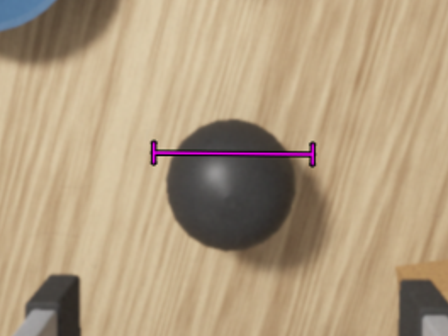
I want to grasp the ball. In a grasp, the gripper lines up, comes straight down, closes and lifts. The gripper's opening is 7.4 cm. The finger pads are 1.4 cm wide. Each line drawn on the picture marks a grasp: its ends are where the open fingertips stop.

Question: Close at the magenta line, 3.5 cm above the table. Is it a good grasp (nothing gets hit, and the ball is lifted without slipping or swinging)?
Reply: Yes
